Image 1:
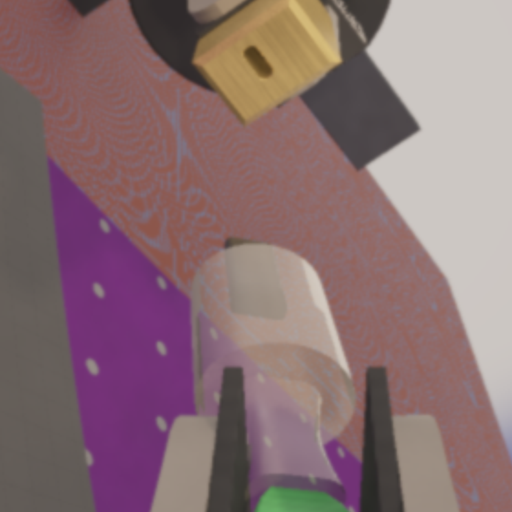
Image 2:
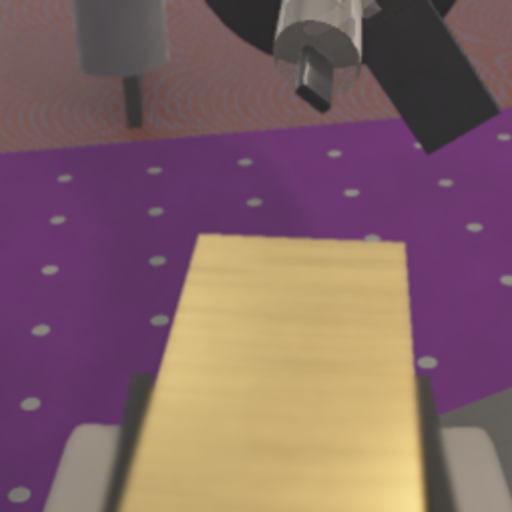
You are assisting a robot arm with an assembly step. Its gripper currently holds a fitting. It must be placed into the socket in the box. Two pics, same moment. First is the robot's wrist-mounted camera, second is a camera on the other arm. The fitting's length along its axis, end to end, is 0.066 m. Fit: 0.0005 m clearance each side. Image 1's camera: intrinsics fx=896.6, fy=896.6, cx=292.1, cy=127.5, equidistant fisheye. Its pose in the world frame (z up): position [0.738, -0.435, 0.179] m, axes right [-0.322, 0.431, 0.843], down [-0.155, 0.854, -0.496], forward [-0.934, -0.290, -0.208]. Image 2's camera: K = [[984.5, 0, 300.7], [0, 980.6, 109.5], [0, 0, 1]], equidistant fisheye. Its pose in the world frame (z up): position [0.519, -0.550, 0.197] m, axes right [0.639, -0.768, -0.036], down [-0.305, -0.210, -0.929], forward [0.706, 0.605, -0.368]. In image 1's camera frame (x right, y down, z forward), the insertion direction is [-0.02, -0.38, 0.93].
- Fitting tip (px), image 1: (248, 247)
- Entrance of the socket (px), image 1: (257, 62)
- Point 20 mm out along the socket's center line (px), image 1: (255, 97)
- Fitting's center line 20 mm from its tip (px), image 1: (261, 323)
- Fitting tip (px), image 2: (313, 99)
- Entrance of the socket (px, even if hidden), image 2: (313, 353)
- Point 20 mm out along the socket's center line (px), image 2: (321, 244)
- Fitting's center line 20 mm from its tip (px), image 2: (318, 42)
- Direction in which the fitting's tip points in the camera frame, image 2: [-0.06, 0.50, -0.86]
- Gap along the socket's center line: 67 mm
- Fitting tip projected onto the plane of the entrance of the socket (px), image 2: (281, 369)
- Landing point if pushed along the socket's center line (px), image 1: (258, 79)

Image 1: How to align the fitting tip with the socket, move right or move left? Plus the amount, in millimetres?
0 mm

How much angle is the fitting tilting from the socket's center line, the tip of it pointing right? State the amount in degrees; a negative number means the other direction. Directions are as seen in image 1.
-6

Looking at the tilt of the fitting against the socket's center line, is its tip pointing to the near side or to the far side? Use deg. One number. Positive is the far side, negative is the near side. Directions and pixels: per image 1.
5

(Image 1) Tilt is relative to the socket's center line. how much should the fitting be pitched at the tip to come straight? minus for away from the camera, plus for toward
+5°

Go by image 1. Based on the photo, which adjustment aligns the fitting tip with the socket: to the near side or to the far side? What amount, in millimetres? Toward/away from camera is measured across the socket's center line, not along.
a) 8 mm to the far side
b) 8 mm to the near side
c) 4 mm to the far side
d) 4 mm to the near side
d

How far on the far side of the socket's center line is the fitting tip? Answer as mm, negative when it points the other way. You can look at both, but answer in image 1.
4

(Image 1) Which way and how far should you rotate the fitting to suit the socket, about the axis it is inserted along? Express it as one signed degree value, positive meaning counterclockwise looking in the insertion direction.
-40°

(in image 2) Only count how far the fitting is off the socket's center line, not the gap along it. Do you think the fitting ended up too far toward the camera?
No
